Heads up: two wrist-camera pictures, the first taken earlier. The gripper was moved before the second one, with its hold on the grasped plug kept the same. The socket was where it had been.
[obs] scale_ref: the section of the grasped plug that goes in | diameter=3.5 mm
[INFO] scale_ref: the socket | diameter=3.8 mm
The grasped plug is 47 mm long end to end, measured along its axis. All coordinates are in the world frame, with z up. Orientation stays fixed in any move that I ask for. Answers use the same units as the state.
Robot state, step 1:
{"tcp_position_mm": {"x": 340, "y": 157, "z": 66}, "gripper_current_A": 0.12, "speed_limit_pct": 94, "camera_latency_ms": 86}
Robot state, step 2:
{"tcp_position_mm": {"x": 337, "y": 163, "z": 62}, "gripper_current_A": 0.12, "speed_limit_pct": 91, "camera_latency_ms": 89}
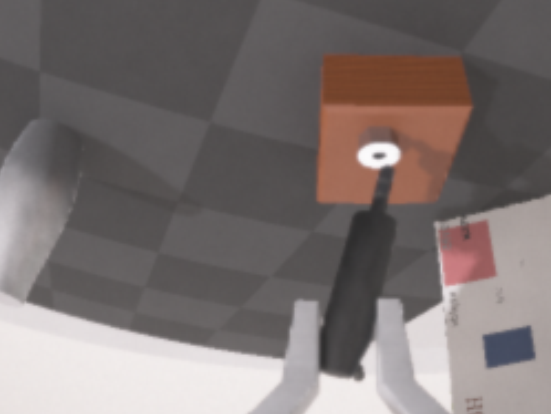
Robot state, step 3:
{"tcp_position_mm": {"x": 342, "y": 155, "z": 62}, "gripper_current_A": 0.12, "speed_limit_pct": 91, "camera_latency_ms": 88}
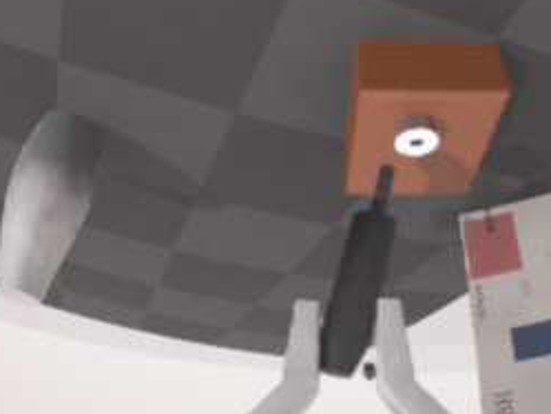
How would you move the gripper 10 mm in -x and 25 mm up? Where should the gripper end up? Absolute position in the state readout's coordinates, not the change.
{"x": 332, "y": 155, "z": 87}
